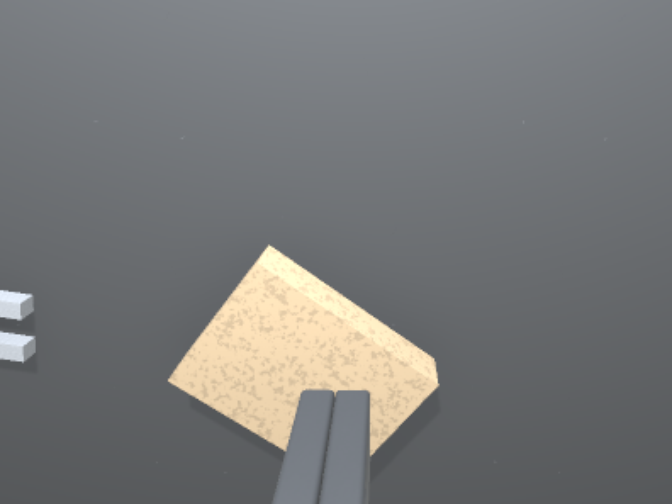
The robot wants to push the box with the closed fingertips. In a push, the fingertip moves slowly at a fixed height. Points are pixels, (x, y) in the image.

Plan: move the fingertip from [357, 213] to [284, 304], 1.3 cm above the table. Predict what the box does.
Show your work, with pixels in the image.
In the image, it goes mostly down.
The center of mass is at [307, 369].
The push's line passes left of the center of mass.
Pushing down, left of the center of mass, turns it counterclockwise.
Answer: It slides, and turns counterclockwise by about 15° (seen from above).
